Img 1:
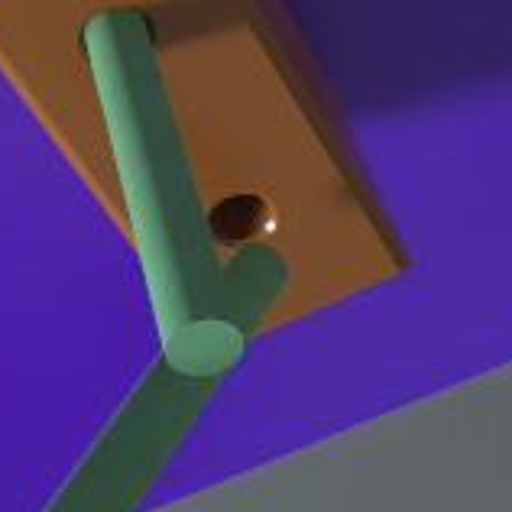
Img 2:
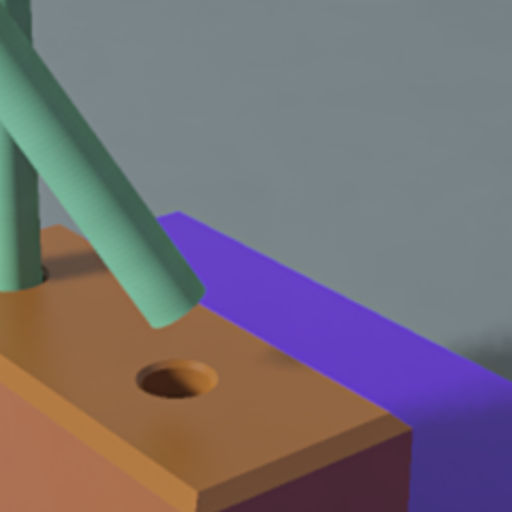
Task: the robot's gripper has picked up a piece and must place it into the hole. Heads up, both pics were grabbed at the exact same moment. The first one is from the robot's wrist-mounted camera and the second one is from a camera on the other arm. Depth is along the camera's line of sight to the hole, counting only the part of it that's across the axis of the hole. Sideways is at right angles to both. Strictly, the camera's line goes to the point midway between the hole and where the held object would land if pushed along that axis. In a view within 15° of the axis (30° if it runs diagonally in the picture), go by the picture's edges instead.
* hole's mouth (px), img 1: (241, 220)
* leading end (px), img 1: (259, 267)
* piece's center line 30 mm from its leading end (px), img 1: (127, 455)
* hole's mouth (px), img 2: (176, 378)
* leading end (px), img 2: (178, 306)
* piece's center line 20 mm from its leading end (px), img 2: (33, 106)
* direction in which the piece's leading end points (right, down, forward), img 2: [0.54, 0.78, 0.30]
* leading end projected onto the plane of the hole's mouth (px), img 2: (179, 378)
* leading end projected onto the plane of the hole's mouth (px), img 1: (243, 220)

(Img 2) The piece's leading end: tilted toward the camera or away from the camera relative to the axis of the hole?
toward

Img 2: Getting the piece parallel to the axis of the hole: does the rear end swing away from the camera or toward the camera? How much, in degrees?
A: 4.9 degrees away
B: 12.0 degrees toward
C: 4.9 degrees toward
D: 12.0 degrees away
C

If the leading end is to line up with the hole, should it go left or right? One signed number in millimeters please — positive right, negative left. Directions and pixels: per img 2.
-0.2
